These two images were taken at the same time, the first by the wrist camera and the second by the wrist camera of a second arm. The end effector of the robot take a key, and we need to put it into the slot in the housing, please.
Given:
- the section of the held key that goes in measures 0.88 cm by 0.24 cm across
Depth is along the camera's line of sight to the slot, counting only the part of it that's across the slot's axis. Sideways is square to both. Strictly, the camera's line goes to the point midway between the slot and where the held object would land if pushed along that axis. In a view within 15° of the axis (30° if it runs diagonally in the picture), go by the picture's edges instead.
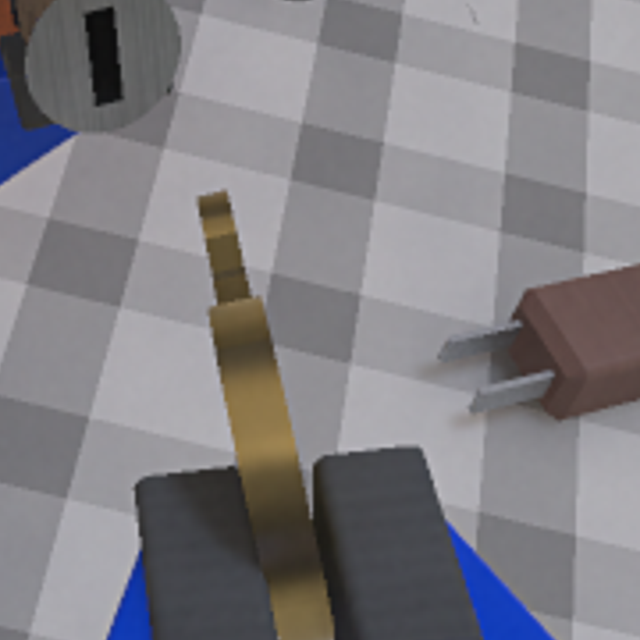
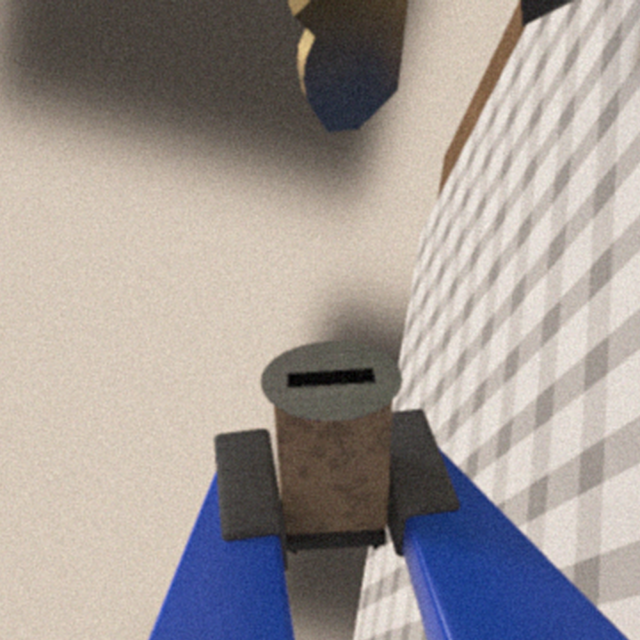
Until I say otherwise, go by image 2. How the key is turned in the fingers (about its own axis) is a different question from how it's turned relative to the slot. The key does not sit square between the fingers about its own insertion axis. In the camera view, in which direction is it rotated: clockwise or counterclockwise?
Counterclockwise
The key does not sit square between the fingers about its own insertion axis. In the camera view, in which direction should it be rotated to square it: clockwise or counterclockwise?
Clockwise
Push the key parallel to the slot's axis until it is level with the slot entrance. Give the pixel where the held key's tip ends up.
(341, 374)
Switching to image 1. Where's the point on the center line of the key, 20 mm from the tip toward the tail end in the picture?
(250, 373)
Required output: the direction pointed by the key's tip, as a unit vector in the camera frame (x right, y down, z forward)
[-0.11, -0.71, 0.69]
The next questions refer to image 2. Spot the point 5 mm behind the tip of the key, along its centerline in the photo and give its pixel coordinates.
(342, 63)
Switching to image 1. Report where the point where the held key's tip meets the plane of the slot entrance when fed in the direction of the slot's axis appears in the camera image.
(111, 68)
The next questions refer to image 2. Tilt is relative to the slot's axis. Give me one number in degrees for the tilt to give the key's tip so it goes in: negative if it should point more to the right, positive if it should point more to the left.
-3°
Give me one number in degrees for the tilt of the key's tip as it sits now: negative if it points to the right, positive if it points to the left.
+3°
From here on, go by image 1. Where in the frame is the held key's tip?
(214, 206)
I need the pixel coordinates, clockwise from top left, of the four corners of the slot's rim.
(83, 12), (113, 5), (123, 99), (94, 107)
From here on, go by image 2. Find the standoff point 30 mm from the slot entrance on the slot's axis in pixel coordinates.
(325, 63)
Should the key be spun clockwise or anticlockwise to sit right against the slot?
clockwise
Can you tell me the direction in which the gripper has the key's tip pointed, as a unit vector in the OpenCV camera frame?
[0.01, 0.61, 0.79]
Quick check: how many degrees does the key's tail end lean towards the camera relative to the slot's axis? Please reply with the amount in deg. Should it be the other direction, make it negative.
15
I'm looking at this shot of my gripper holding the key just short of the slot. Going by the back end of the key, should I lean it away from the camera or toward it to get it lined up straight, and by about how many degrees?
Away from the camera, 15°
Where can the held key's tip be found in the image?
(339, 123)
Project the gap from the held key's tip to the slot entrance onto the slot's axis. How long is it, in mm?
25.2 mm
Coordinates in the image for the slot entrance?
(330, 378)
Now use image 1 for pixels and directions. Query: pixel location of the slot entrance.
(104, 57)
